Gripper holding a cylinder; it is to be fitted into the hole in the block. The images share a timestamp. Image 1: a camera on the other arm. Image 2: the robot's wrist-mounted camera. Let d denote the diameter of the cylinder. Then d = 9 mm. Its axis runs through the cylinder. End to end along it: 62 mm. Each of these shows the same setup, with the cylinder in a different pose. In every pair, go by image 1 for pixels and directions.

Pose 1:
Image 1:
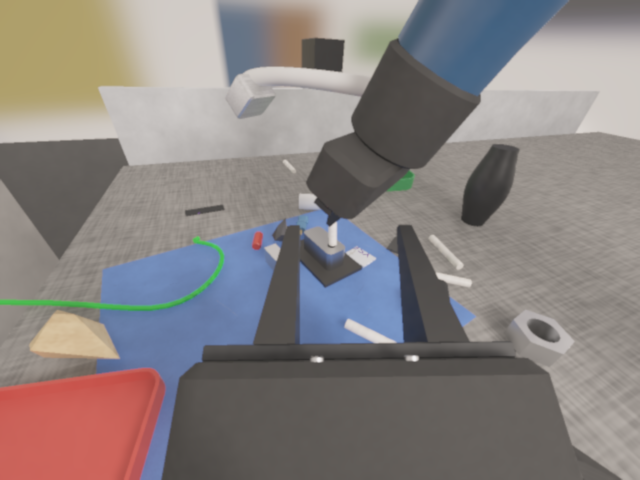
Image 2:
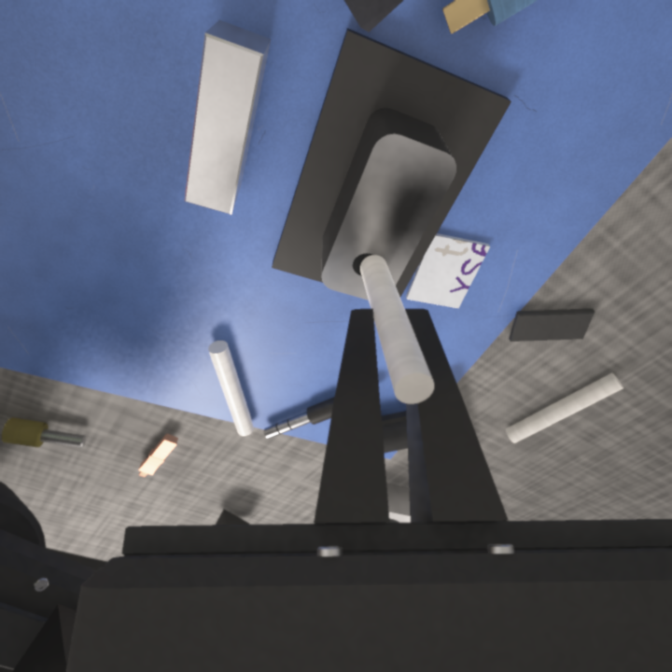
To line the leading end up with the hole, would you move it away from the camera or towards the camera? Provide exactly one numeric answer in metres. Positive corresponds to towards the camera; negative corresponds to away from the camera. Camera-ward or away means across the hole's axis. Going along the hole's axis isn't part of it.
0.0019
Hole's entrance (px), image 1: [331, 245]

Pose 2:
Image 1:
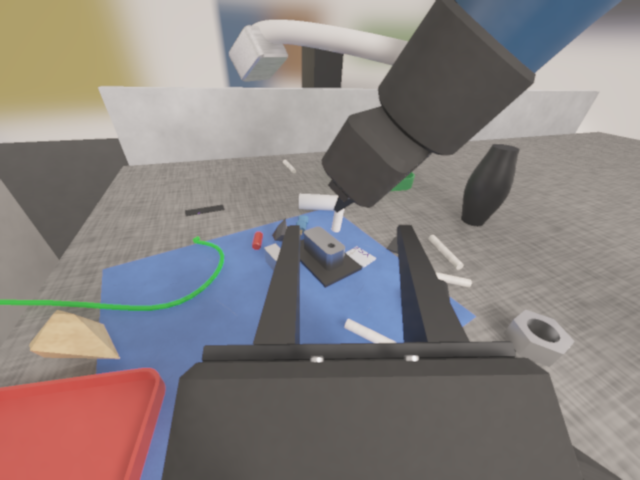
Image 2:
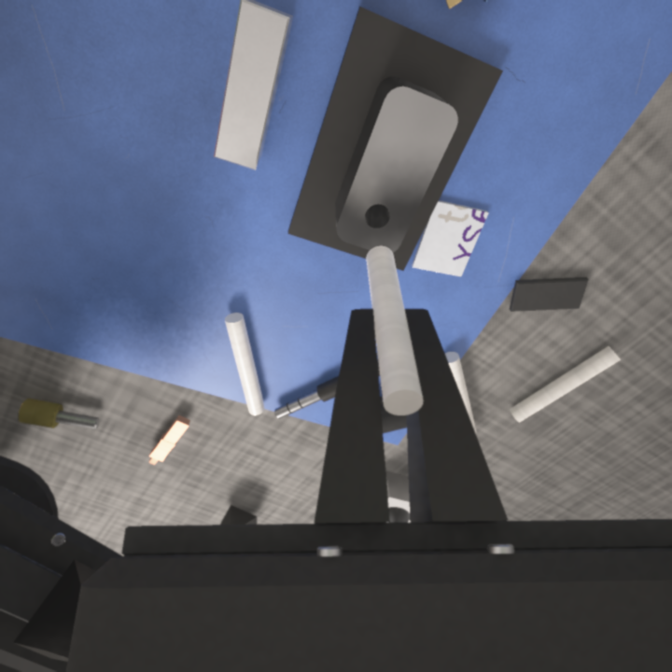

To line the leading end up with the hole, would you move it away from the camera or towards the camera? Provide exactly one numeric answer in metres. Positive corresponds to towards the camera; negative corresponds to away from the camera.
-0.0034
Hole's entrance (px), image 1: [331, 245]

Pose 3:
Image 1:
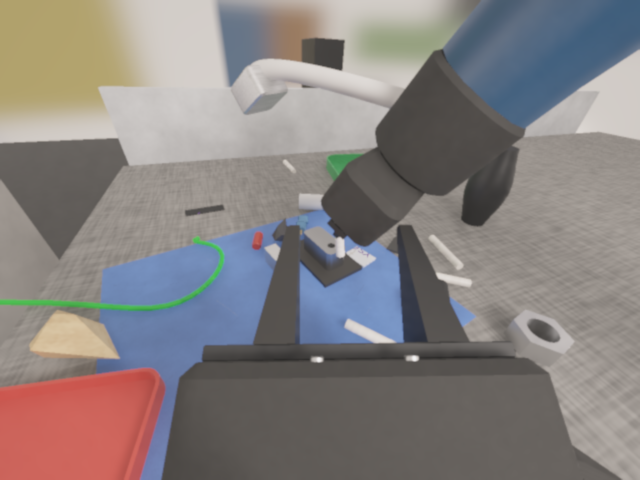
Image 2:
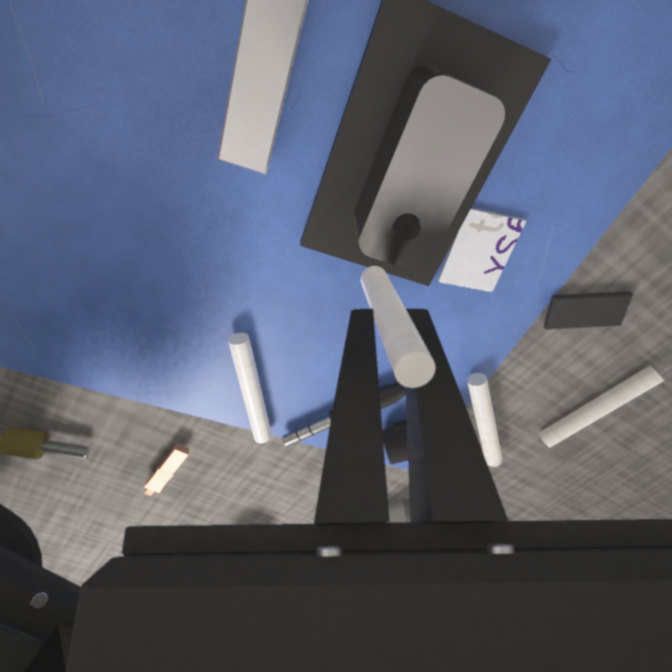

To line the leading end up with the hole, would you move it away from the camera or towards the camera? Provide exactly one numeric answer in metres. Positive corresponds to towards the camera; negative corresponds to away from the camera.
-0.0171
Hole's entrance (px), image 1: [331, 245]

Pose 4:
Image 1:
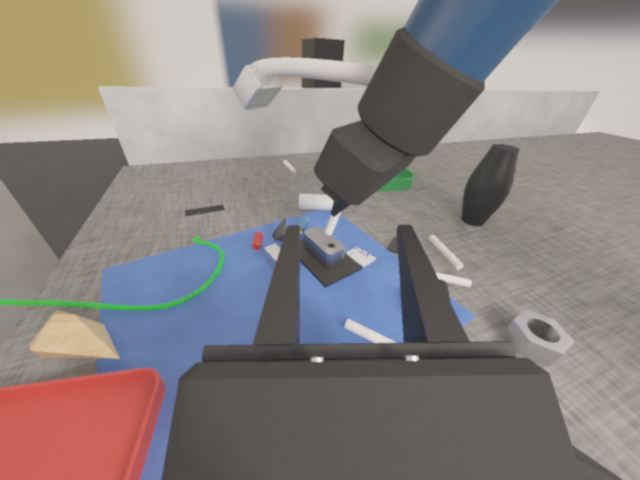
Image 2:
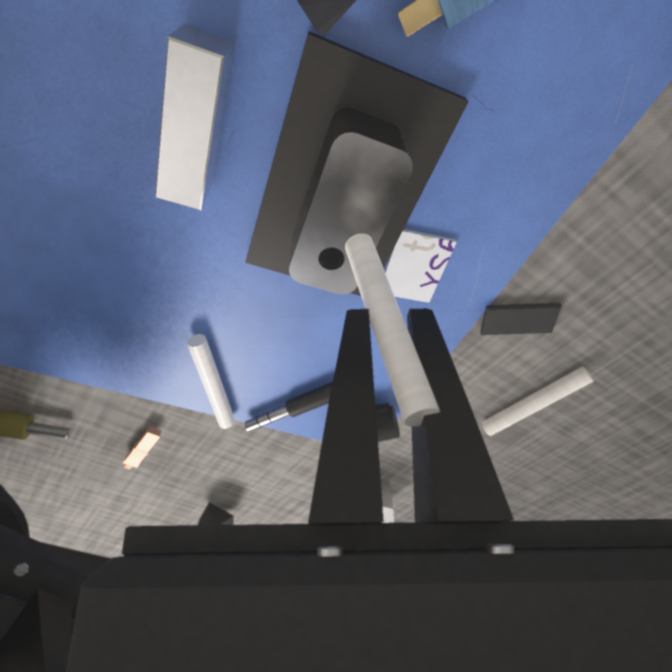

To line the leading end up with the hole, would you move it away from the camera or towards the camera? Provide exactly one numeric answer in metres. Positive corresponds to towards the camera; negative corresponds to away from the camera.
0.0130
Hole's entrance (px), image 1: [331, 245]

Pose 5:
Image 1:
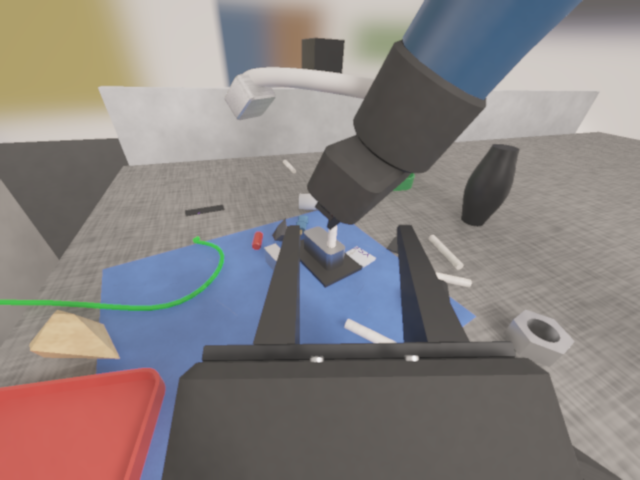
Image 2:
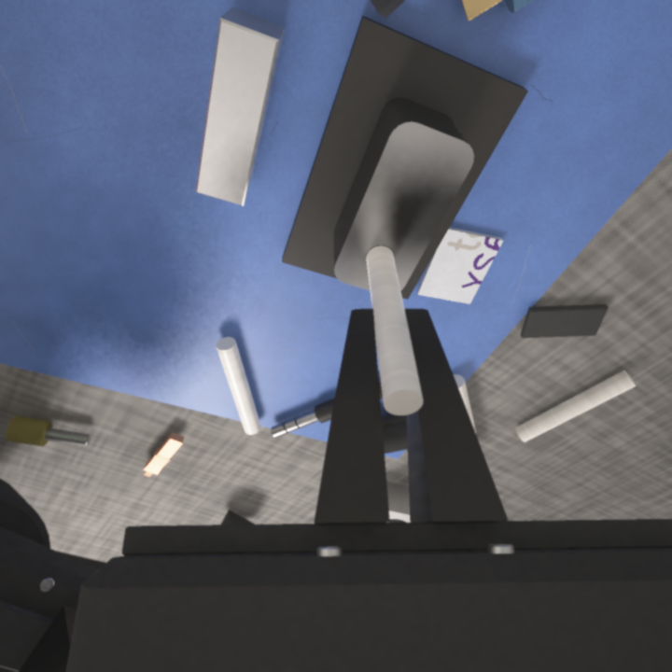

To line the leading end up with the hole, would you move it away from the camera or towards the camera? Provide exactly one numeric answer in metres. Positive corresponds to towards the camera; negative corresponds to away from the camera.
0.0000
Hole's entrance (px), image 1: [331, 245]
